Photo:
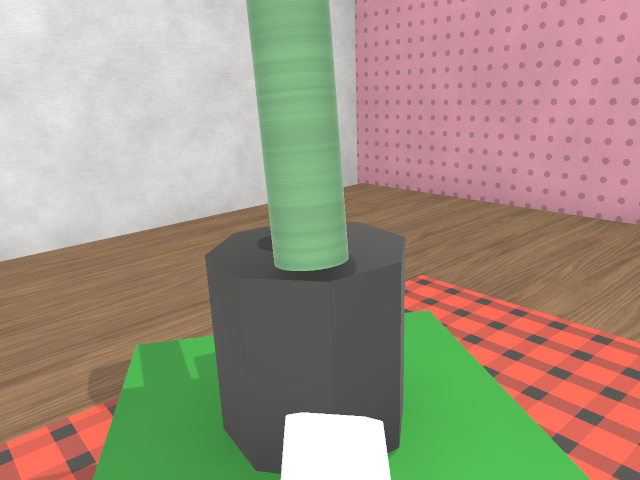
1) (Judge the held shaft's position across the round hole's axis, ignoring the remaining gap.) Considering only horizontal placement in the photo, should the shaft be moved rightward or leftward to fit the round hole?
It should be moved leftward.
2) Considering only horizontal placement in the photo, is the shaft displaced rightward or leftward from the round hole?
It's displaced rightward.
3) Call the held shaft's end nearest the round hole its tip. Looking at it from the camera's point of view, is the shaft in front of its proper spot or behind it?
front
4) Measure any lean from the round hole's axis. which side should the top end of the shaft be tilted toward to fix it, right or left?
right
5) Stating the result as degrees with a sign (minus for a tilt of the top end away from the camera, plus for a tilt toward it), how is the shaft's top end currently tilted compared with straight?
-5°
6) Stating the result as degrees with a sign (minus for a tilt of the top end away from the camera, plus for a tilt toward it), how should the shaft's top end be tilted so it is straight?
+5°
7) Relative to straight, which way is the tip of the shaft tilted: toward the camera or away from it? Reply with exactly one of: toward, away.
toward
